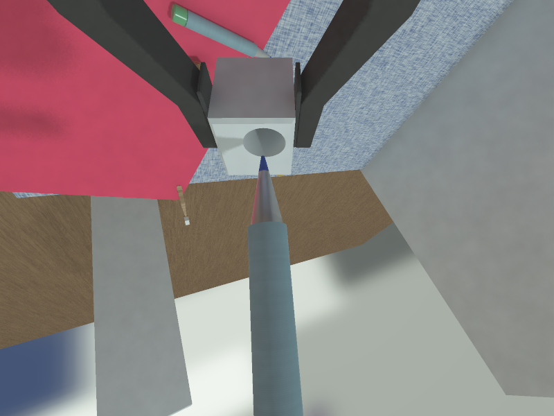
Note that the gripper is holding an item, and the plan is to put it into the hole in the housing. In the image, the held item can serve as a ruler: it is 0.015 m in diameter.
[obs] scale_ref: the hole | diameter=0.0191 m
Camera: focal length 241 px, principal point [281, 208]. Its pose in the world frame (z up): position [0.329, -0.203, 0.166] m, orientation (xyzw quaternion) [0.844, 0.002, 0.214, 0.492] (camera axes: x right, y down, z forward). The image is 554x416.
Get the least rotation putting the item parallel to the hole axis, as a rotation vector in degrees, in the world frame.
[-5, -5, -2]
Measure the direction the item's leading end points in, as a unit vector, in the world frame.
[0.24, 0.20, -0.95]
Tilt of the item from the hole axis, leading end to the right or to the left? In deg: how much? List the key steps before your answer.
Leading end at [262, 156]
50 mm back along its center line: [270, 278]
If it were straight, that would be at [260, 277]
The difference has a component of 10.5 px to the right
At about 2.9 px/mm, that's 10.5 / 2.9 = 3.6 mm
Its rear end leans asin(3.6 / 50) = 4° that way, so its leading end points to the left
=> 4° left
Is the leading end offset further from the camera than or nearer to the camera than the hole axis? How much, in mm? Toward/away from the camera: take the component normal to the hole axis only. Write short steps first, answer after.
Leading end at [262, 156], hole at [264, 143]
Gap along the axis ≈ 8.9 mm
Pushed straight in, it lands at [263, 140]
Its miss has a component of 3.5 px nearer to the camera
Scale that way ≈ 1.53 px/mm
Offset = 3.5 / 1.53 = 2.3 mm
=> 2.3 mm nearer
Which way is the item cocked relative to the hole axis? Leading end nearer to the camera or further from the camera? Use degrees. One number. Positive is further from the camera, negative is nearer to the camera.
-6
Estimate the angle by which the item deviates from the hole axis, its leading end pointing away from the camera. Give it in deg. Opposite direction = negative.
-6
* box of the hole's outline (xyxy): [242, 128, 285, 156]
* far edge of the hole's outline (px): [264, 156]
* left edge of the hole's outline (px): [242, 142]
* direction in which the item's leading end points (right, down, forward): [-0.08, -0.94, 0.33]
